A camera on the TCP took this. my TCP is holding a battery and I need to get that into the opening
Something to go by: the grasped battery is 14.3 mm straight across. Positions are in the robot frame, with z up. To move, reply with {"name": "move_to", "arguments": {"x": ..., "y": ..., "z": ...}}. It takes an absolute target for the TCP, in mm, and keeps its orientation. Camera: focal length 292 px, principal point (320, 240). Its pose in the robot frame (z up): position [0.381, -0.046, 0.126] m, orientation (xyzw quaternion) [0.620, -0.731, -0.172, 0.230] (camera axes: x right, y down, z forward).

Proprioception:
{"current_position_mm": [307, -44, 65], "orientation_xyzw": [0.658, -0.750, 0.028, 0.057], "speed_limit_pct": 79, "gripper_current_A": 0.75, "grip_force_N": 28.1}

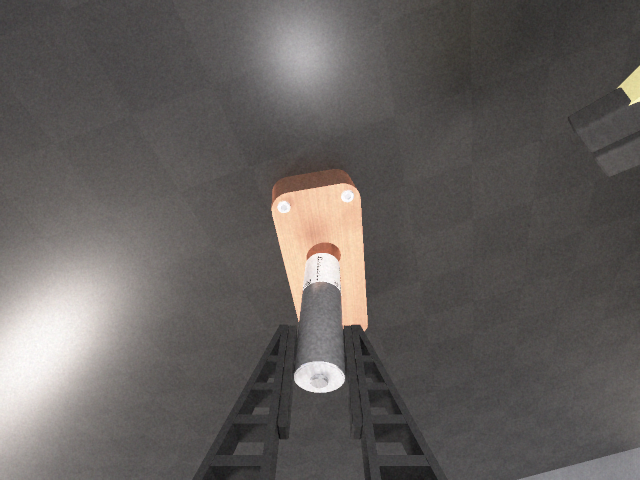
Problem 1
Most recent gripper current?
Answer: 0.75 A

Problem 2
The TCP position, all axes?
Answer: [307, -44, 65]

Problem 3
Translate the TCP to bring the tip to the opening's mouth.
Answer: {"name": "move_to", "arguments": {"x": 302, "y": -46, "z": 52}}
